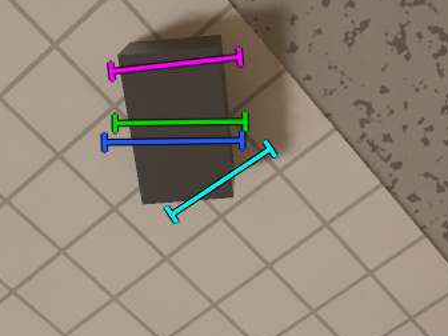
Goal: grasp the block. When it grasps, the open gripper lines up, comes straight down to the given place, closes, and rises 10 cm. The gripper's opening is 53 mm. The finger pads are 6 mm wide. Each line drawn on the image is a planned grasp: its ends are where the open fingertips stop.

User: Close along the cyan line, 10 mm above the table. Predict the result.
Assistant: A finger catches its edge, and pushes it aside.
